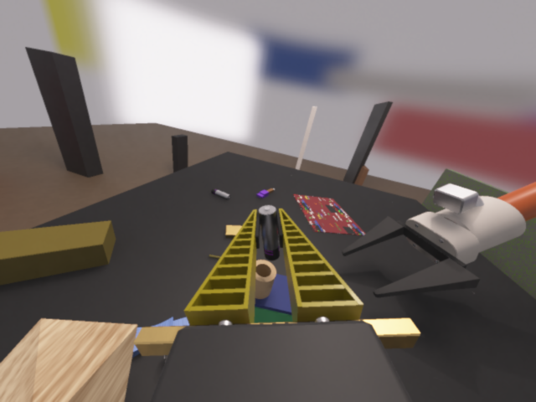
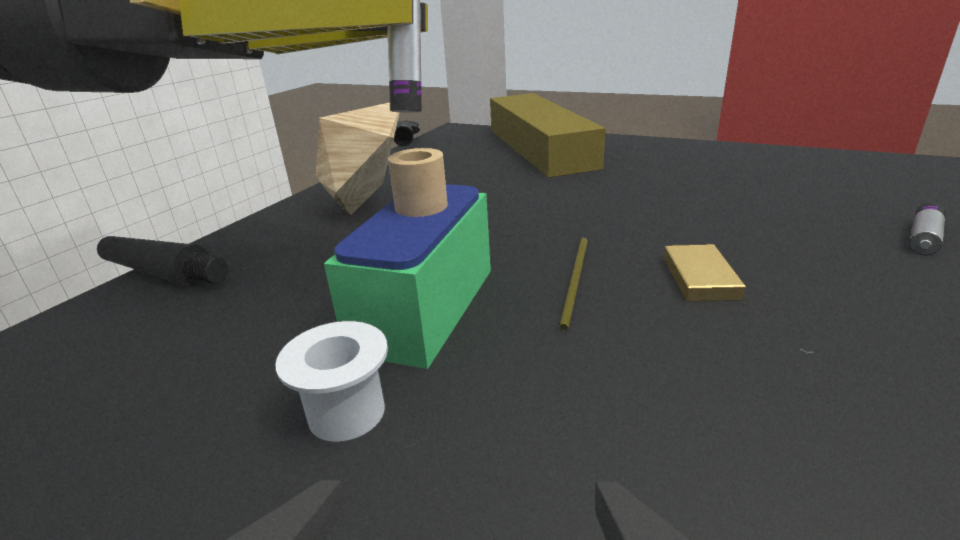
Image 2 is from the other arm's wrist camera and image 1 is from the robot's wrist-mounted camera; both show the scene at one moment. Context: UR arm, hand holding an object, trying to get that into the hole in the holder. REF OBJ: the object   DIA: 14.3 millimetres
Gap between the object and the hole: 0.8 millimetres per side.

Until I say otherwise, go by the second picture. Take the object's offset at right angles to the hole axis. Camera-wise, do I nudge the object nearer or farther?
farther

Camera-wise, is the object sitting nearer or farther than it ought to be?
nearer

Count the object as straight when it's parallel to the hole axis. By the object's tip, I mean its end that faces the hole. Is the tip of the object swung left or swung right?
It's swung left.

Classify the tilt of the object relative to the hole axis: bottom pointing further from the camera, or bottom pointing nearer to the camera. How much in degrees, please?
15° nearer

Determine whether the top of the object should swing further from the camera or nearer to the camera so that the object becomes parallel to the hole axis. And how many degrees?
15° nearer
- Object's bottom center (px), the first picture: (272, 255)
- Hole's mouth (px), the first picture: (263, 270)
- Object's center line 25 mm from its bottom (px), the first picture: (269, 233)
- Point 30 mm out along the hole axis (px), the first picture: (269, 247)
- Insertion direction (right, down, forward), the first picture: [-0.18, 0.88, 0.45]
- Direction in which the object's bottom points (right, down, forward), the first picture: [0.11, 0.89, 0.45]
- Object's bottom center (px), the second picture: (405, 111)
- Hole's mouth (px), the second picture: (415, 156)
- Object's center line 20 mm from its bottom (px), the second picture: (404, 64)
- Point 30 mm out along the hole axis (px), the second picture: (407, 90)
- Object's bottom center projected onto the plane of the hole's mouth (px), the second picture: (411, 158)
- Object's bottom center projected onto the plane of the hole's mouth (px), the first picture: (267, 271)

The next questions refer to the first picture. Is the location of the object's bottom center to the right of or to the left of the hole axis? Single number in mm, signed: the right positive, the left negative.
4

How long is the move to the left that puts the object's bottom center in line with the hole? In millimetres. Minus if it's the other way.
4
